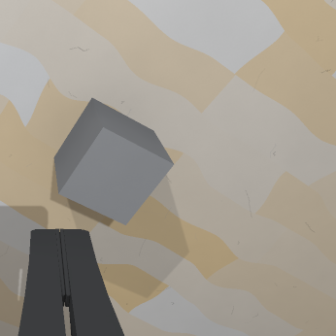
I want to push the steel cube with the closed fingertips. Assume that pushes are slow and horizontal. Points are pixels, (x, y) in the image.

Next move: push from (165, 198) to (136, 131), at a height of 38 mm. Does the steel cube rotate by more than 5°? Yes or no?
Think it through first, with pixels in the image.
In the image, it goes mostly up.
The center of mass is at (108, 160). Projected to the push's height, it's at (112, 171).
The push's line passes right of the center of mass.
Pushing up, right of the center of mass, turns it counterclockwise.
Answer: Yes
